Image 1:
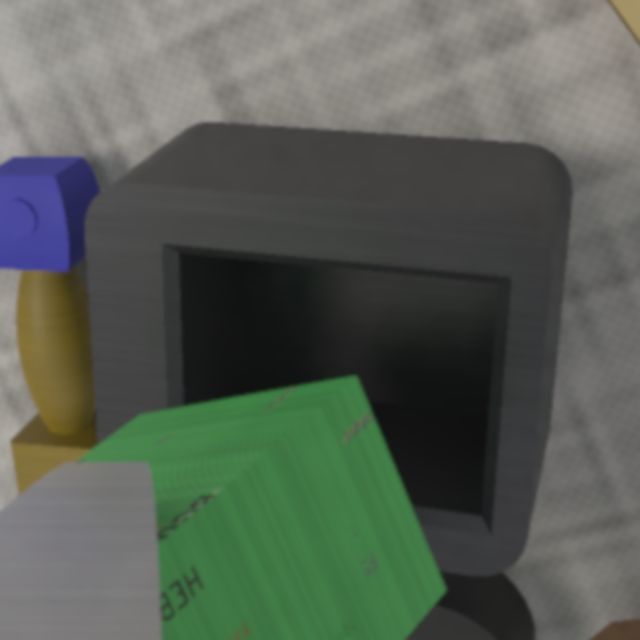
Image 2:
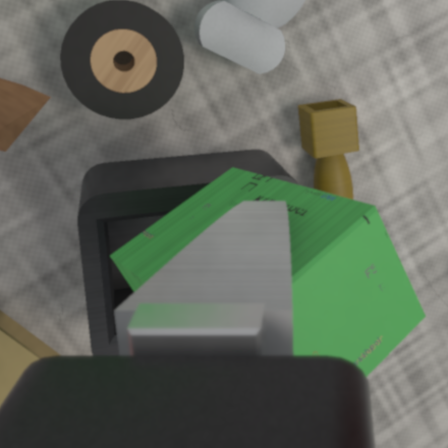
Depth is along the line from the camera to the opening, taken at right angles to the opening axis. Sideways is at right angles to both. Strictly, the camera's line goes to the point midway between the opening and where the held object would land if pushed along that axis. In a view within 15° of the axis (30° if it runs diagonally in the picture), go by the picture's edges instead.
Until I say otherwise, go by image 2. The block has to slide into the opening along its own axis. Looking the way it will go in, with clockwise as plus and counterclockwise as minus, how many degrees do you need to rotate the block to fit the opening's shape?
+25.1°

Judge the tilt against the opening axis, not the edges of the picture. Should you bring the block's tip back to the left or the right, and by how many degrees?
The right, 18.6°

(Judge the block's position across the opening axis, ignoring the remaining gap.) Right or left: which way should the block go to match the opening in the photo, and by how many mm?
Left, 5.0 mm

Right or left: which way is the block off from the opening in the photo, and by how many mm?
Right, 5.0 mm

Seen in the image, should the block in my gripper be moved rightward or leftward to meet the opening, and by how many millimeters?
Leftward, 5.0 mm

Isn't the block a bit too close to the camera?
Yes

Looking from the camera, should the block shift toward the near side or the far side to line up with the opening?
Far side

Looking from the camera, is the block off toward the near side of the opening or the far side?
Near side

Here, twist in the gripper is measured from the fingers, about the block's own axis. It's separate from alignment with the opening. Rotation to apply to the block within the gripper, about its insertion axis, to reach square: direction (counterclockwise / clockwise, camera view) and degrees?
clockwise, 21.9°

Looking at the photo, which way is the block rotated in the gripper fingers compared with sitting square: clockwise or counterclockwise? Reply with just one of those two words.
counterclockwise
